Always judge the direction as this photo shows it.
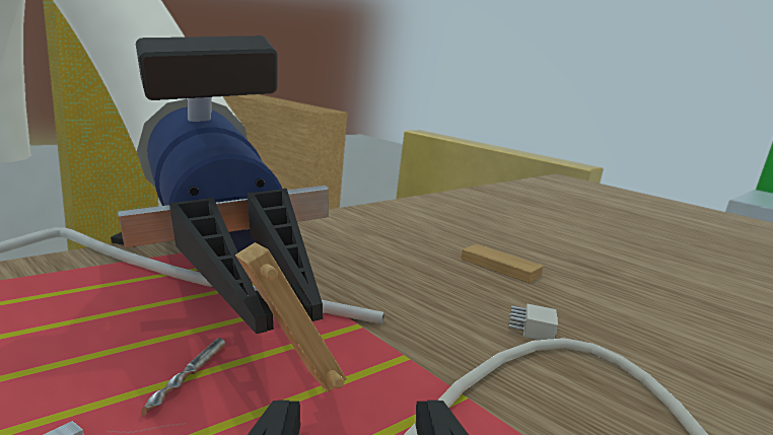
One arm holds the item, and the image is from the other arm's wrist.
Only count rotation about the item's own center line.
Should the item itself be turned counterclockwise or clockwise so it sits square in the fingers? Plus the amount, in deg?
clockwise, 23.1°
